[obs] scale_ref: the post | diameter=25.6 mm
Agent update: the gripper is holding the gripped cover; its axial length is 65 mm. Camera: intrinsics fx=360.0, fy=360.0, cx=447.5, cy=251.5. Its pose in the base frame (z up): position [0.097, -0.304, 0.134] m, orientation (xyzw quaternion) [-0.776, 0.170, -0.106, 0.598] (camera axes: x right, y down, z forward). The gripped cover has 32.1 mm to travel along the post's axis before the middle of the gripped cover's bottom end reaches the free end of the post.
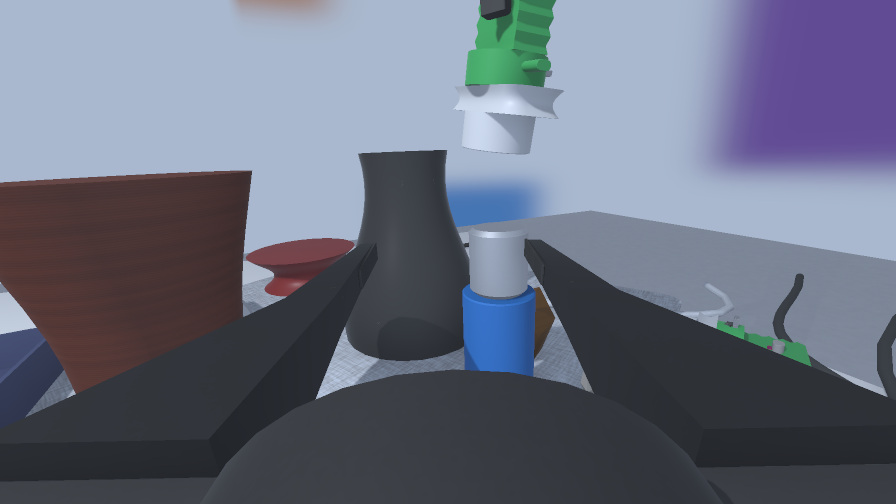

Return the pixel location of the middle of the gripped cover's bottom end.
(495, 149)
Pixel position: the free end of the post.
(498, 226)
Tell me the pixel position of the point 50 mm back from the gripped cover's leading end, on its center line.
(512, 21)
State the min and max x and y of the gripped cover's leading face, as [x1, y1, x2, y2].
[461, 145, 529, 154]
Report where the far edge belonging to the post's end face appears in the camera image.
(498, 222)
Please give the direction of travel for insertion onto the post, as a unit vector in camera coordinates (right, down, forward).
[0.04, 0.96, 0.26]
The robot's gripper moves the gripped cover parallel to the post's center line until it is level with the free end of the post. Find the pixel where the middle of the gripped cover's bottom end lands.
(495, 219)
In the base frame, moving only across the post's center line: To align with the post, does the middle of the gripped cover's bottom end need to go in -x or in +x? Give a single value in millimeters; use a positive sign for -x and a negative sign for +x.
8
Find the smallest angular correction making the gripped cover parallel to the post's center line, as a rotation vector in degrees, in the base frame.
[-8, -4, 0]
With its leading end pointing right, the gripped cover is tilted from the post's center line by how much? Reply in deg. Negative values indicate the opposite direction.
-8
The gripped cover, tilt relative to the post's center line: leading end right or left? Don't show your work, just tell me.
Left
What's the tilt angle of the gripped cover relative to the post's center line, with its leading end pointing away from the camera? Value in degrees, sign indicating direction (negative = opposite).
5
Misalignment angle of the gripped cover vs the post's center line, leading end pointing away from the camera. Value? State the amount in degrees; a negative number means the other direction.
5
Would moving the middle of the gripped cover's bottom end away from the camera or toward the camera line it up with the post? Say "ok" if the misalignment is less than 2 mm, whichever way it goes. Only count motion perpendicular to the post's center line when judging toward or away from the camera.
Toward
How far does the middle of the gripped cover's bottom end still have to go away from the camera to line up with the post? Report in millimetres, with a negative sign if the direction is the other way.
-17
